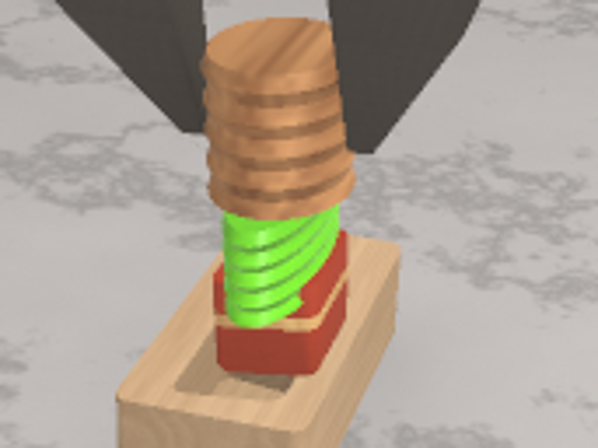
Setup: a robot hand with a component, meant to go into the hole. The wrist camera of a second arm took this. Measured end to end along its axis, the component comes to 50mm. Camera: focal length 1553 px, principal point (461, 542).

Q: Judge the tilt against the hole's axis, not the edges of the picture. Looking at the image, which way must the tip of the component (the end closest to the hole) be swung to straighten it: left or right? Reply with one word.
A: left
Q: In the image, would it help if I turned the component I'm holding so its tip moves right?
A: No
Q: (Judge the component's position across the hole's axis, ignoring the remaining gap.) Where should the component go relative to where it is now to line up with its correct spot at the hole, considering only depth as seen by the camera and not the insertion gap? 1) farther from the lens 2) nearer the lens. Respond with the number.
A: 2
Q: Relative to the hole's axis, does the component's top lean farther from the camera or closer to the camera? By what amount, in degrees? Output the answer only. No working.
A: farther, 1°
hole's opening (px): (247, 356)
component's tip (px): (285, 340)
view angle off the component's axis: 62°
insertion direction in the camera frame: [-0.10, 0.80, 0.59]
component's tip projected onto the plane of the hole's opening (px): (285, 347)
